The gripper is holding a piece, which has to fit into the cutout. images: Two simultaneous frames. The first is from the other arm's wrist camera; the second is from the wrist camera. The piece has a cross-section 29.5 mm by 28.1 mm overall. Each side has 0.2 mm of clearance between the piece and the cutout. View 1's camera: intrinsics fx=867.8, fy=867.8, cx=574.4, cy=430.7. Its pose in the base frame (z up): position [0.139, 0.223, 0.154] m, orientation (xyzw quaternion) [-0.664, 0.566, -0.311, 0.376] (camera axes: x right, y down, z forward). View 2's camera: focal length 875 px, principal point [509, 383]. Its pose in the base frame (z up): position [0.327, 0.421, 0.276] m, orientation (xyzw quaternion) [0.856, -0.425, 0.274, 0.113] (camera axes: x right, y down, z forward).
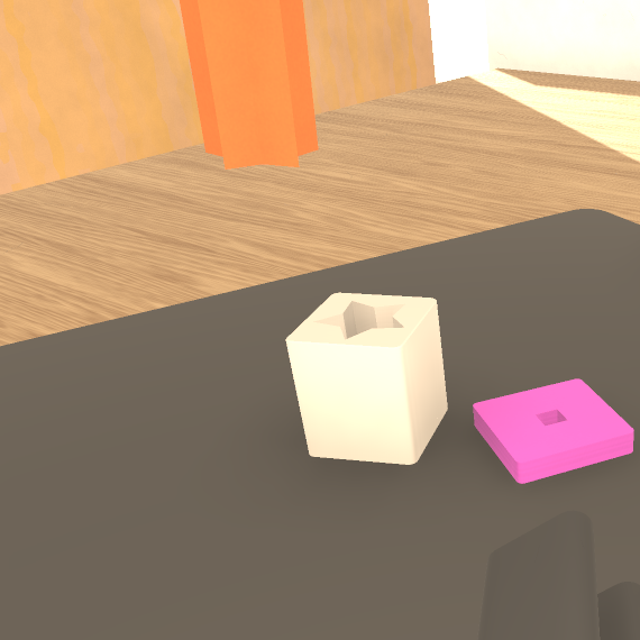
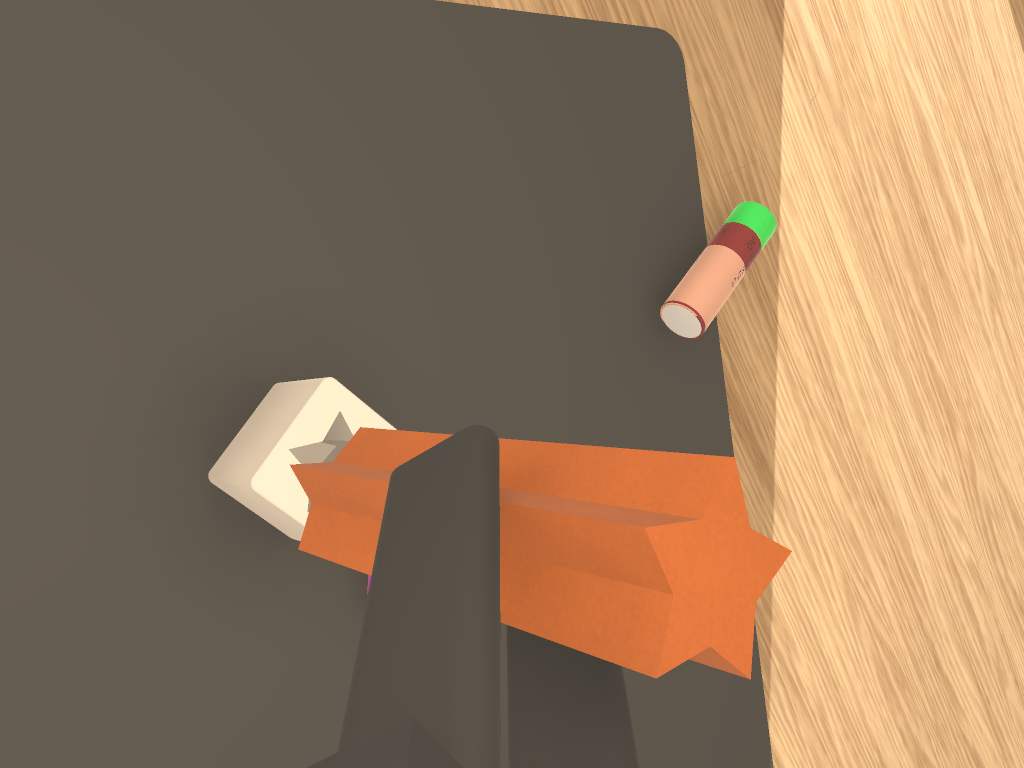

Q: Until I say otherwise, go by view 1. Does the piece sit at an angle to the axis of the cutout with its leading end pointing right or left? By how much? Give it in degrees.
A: Left, 3°
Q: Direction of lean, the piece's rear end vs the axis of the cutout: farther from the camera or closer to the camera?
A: Closer
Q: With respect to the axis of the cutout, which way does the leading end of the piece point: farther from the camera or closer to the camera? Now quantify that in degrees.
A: Farther, 2°
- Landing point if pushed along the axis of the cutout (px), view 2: [265, 482]
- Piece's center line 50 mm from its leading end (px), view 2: [477, 524]
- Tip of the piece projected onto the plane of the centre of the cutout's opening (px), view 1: [298, 336]
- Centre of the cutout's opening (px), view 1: [364, 318]
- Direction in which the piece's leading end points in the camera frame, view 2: [-0.61, 0.00, 0.80]
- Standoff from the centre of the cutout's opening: 54.2 mm
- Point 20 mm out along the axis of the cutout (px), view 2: [369, 468]
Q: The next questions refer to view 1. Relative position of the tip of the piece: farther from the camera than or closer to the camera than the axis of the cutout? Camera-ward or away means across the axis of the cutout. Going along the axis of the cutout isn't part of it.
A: Closer
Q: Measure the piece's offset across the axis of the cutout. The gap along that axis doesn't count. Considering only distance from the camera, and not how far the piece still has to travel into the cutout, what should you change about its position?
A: Move it farther from the camera
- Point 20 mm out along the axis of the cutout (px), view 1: [355, 257]
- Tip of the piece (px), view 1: [262, 155]
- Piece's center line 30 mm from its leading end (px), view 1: [246, 35]
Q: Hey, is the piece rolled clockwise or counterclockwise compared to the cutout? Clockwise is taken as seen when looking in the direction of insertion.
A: Clockwise
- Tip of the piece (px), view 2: [347, 496]
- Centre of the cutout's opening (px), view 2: [339, 465]
